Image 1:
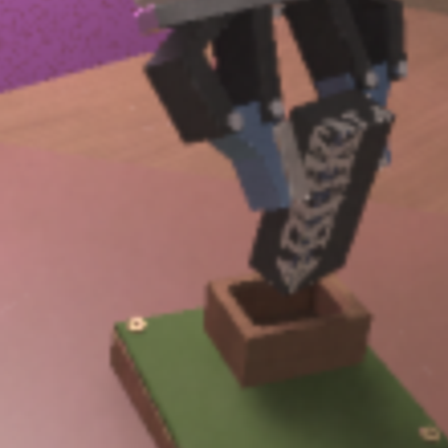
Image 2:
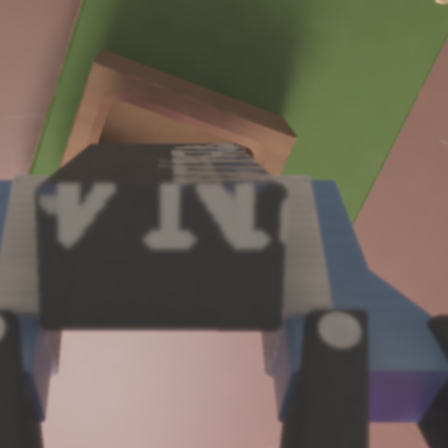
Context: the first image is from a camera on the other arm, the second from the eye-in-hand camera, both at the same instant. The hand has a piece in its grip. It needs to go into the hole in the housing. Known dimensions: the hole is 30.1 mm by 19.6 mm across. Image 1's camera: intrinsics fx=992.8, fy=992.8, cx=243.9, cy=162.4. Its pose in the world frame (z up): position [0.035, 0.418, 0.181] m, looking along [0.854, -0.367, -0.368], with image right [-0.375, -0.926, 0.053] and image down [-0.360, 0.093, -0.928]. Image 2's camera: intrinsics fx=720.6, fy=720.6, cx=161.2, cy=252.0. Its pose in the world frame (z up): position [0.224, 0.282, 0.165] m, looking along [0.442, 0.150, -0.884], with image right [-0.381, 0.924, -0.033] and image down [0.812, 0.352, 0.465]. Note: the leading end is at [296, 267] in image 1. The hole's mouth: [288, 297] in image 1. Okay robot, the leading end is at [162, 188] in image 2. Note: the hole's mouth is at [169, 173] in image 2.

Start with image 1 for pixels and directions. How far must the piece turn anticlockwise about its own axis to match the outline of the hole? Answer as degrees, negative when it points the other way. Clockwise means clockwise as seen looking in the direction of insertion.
-20
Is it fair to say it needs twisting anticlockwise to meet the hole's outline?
No
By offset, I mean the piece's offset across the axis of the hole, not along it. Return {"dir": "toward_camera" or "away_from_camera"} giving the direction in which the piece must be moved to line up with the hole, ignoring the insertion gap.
{"dir": "toward_camera"}
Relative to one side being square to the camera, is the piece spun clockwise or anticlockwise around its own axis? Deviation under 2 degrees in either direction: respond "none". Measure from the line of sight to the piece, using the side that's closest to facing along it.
clockwise
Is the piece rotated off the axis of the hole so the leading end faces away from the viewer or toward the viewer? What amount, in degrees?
away, 6 degrees
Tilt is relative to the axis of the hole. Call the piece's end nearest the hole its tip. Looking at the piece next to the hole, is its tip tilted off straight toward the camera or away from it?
Its tip is tilted off away from the camera.
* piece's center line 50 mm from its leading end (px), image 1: [339, 127]
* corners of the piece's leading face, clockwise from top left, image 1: [249, 266], [307, 240], [341, 268], [284, 296]
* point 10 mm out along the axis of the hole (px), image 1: [292, 269]
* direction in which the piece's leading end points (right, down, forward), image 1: [-0.21, 0.82, 0.54]
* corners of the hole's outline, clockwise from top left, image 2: [112, 99], [259, 153], [221, 241], [80, 192]
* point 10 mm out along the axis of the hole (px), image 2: [169, 188]
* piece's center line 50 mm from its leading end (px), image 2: [161, 249]
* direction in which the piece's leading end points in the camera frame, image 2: [0.01, -0.23, 0.97]
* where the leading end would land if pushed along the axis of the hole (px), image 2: [162, 172]
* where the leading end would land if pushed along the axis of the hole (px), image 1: [292, 296]
